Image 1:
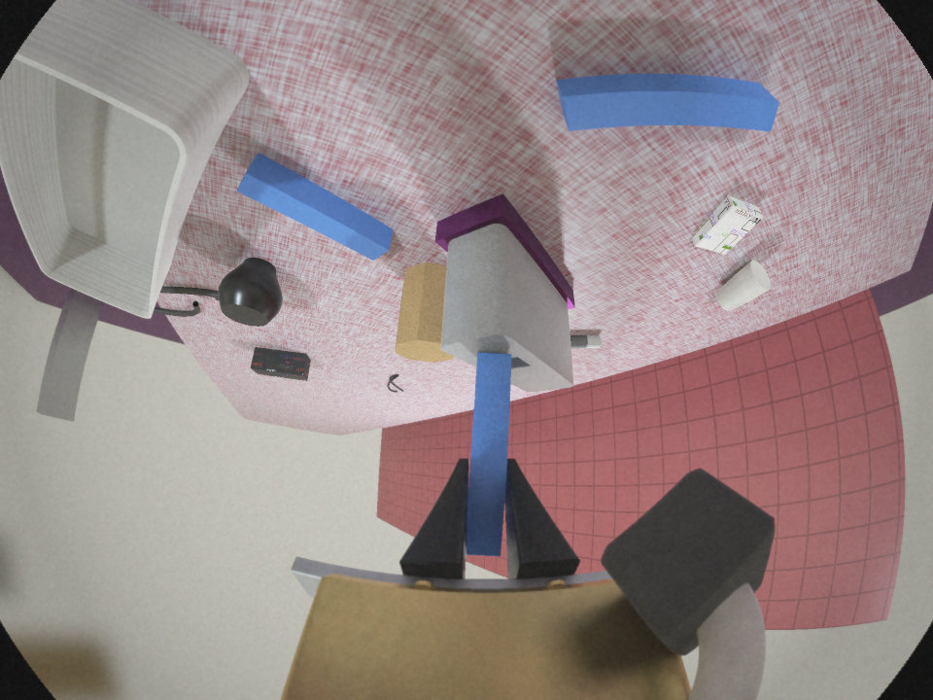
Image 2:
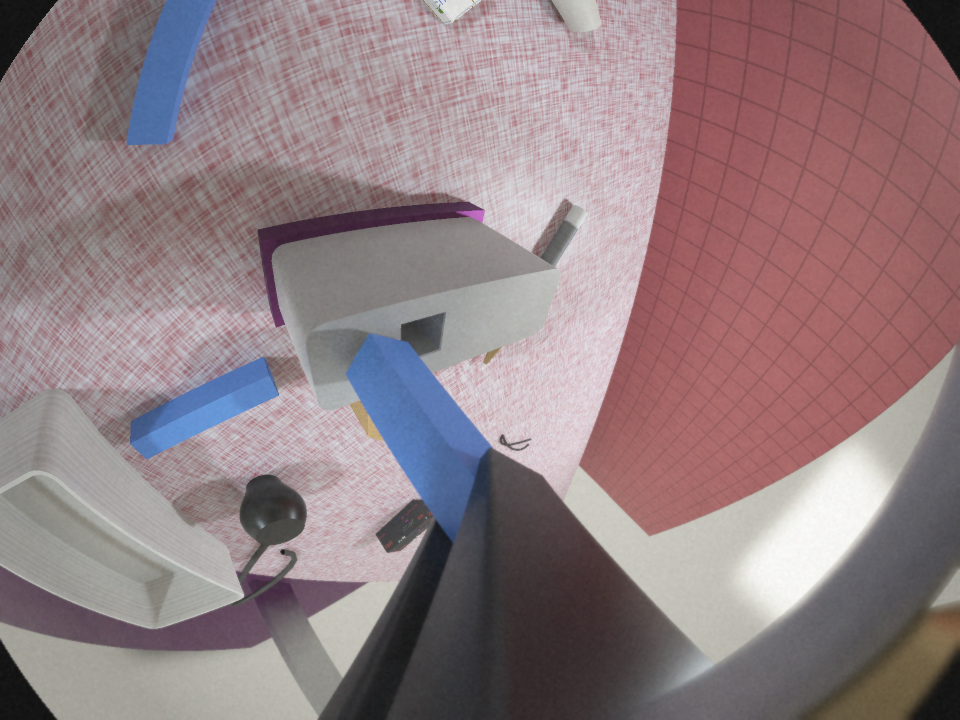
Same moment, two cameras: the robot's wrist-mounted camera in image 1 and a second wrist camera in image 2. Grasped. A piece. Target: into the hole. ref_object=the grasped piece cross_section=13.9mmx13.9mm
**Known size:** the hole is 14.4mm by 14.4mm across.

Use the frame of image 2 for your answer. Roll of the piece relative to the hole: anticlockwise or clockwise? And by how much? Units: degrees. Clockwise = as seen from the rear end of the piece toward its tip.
32 degrees clockwise

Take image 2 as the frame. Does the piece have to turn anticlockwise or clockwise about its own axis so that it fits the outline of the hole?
Anticlockwise

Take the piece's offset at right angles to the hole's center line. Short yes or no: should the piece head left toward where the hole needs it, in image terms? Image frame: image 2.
No

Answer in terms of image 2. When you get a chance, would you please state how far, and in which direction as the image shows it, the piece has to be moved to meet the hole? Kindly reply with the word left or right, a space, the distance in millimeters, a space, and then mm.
right 13.5 mm

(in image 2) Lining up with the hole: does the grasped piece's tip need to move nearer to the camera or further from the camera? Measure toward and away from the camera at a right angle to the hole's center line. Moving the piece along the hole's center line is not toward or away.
Further

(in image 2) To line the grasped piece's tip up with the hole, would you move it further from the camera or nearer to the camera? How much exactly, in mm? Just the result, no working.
8.1 mm further
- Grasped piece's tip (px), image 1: [493, 357]
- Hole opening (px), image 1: [509, 364]
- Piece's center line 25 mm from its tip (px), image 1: [490, 416]
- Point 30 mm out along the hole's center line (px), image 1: [509, 428]
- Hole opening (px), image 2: [422, 338]
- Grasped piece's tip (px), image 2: [376, 356]
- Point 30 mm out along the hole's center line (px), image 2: [483, 407]
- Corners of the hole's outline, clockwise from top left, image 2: [401, 325], [444, 313], [439, 349], [400, 363]
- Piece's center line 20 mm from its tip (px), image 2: [411, 409]
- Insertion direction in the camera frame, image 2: [-0.60, -0.60, 0.52]
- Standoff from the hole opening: 1.8 mm
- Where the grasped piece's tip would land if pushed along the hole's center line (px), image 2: [373, 353]
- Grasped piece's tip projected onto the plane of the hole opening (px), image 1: [493, 354]
